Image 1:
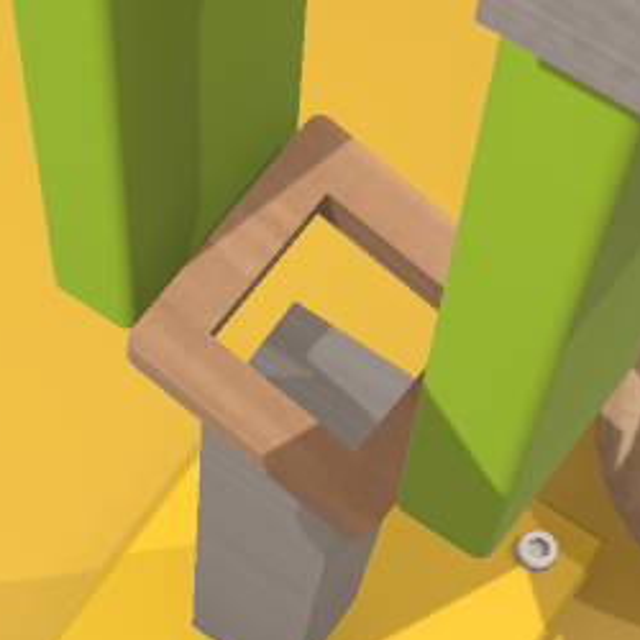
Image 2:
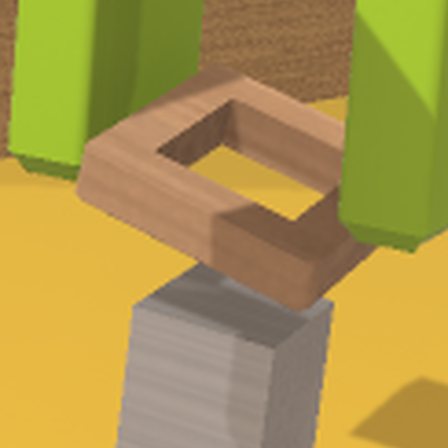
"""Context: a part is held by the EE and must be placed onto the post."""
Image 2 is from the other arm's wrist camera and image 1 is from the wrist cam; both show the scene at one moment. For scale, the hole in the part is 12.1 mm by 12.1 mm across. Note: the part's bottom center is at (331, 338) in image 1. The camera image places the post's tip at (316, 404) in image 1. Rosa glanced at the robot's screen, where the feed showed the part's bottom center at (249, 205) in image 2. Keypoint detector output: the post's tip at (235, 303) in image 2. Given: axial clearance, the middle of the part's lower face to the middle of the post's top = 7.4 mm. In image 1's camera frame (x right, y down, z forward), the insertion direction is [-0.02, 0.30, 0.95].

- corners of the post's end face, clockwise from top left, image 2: (133, 305), (199, 261), (334, 301), (273, 348)

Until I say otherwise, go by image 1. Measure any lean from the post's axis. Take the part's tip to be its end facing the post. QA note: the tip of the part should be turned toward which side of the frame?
Right

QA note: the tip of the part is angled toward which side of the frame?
Left

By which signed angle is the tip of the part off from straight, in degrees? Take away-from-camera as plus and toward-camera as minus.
+11.4°

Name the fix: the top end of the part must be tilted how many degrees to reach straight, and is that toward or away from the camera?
11.4 degrees away from the camera
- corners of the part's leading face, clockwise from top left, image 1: (308, 132), (539, 320), (355, 548), (120, 356)
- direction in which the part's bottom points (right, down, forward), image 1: [-0.07, 0.09, 0.99]

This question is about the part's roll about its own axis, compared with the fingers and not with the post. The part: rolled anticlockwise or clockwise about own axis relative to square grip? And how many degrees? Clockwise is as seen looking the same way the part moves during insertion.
2.9° clockwise

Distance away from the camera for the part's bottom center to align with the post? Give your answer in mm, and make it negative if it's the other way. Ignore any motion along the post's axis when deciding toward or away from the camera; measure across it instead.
-1.6

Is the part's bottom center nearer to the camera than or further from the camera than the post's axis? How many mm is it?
1.6 mm further
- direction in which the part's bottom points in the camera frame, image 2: [-0.20, 0.90, 0.39]
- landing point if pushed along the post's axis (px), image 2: (237, 295)

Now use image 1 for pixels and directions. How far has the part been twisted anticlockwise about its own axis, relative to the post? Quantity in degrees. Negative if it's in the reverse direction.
-3.3

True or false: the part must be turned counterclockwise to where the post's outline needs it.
True
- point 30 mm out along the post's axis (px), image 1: (362, 175)
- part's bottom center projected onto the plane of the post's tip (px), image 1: (322, 384)

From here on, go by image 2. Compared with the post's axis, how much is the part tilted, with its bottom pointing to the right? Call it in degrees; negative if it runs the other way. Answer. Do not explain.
-5.9
